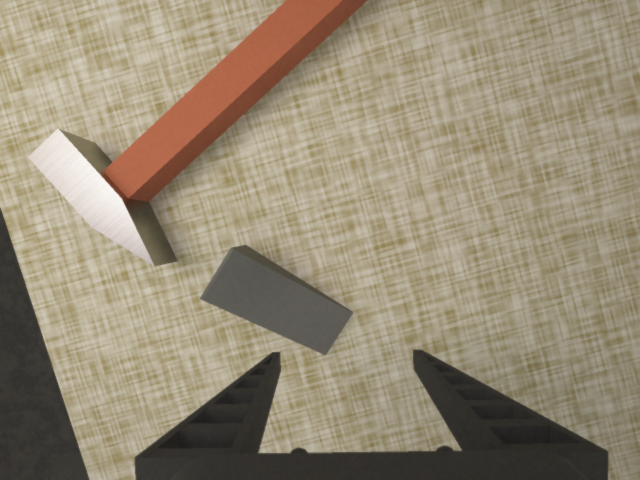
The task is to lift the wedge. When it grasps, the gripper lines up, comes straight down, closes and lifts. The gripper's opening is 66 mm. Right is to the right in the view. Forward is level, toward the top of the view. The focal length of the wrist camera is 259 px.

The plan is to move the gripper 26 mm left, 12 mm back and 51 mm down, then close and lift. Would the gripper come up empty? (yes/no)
yes
